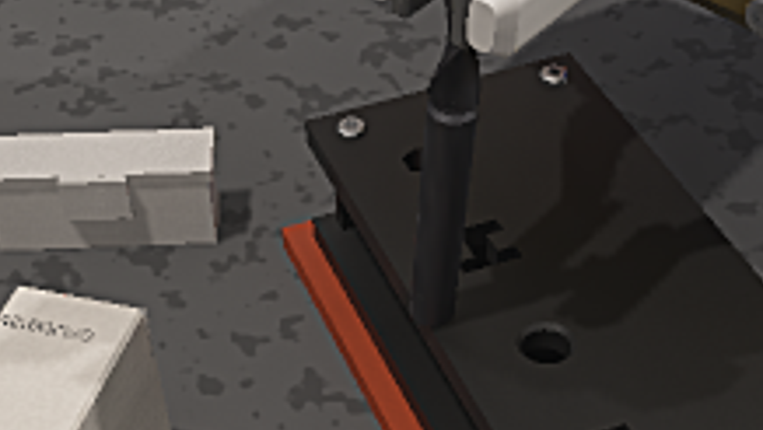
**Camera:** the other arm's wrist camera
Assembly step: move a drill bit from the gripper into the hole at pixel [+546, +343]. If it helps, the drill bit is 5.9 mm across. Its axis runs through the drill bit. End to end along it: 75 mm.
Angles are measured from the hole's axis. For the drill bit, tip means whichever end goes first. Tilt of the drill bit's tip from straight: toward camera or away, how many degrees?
Away, 2°
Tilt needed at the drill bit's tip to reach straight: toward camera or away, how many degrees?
Toward, 2°
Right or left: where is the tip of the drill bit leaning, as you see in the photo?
left
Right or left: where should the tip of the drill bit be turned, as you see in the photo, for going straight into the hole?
right
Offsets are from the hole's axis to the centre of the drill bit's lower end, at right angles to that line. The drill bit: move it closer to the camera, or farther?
Closer
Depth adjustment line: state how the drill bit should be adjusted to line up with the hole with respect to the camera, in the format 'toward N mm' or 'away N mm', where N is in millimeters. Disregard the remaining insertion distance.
toward 4 mm
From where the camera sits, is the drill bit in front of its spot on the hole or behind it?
behind
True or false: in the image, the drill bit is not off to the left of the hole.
False
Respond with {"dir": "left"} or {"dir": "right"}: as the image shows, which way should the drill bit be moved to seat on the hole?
{"dir": "right"}
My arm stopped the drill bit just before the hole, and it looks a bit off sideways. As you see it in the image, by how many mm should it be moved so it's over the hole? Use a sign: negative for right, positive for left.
-15 mm
